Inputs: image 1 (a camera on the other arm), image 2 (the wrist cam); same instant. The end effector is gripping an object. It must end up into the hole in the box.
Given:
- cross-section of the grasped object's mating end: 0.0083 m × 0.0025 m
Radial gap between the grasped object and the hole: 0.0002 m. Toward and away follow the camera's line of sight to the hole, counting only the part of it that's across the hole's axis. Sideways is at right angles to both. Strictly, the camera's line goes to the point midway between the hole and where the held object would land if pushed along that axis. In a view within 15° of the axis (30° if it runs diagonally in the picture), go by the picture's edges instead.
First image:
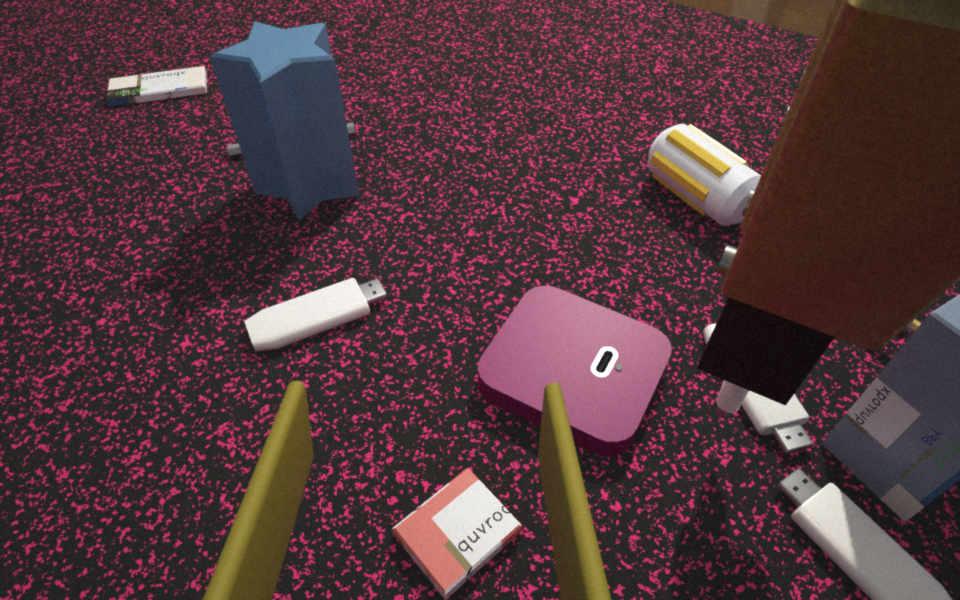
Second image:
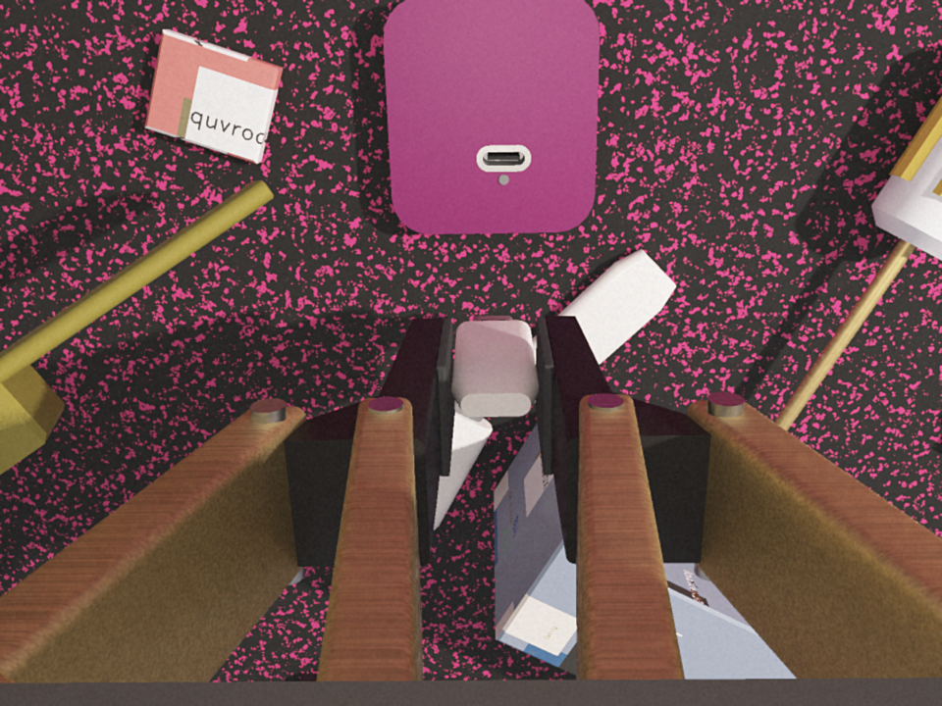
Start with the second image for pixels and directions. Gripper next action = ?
Move the object 2 mm to the right and 32 mm toward the top of the picture. Then slide it straight in.
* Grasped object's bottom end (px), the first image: [724, 405]
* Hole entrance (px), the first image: [604, 361]
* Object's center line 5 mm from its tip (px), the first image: [730, 394]
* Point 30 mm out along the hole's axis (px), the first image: [623, 290]
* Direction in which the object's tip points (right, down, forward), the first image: [-0.01, 0.66, 0.75]
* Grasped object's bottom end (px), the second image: [493, 321]
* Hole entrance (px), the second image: [503, 158]
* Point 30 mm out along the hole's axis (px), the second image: [506, 184]
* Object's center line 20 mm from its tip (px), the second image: [494, 355]
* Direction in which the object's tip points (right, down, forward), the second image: [0.01, -0.36, 0.93]
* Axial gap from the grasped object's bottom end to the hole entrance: 7 mm
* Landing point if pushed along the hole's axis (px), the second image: [493, 311]
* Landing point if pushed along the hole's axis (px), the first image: [716, 419]
